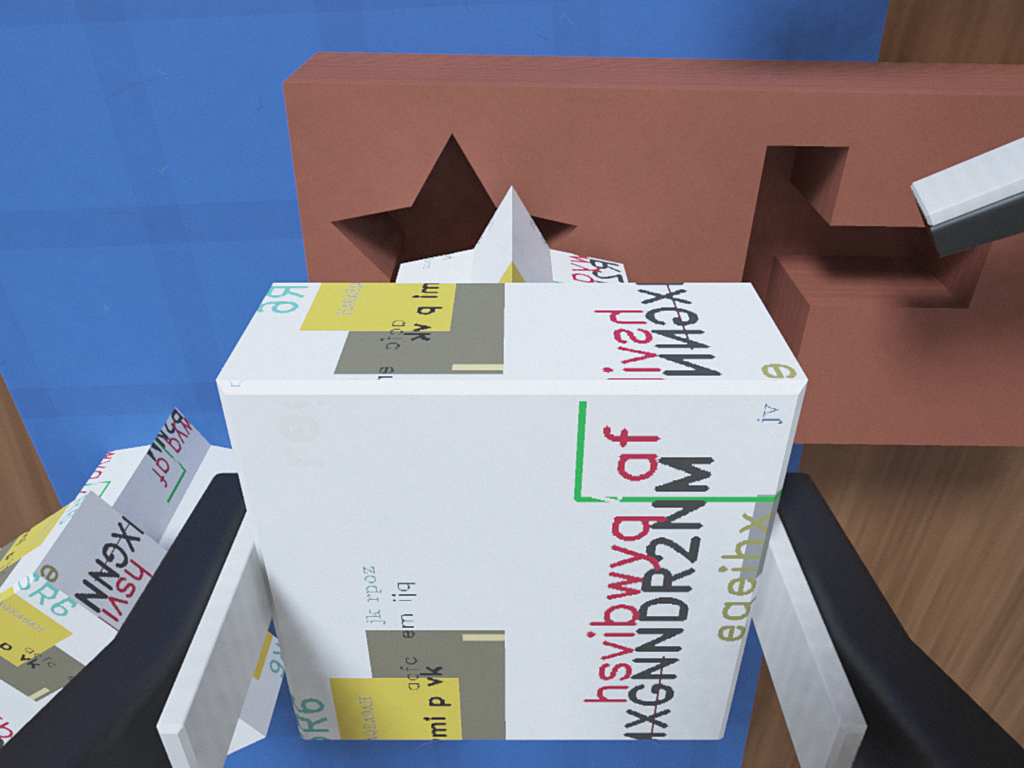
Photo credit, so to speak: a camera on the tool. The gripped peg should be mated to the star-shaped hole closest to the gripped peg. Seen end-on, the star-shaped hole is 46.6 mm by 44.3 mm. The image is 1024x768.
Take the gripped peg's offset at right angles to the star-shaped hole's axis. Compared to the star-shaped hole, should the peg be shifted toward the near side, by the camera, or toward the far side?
Toward the near side, 4.8 mm.

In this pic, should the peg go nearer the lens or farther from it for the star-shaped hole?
Nearer

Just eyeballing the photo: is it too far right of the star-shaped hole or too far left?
It's too far right.
